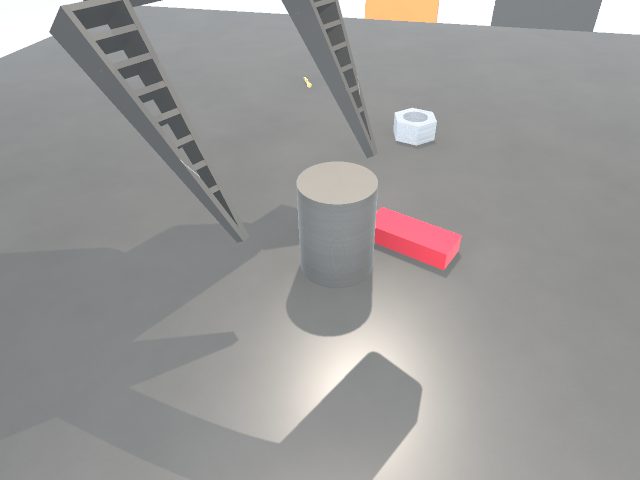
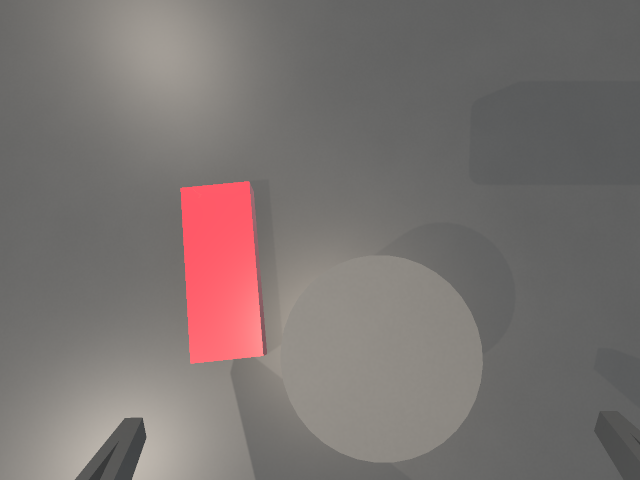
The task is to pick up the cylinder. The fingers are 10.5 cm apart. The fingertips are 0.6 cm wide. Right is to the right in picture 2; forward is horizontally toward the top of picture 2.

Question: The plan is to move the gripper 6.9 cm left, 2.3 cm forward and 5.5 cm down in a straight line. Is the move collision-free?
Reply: No.
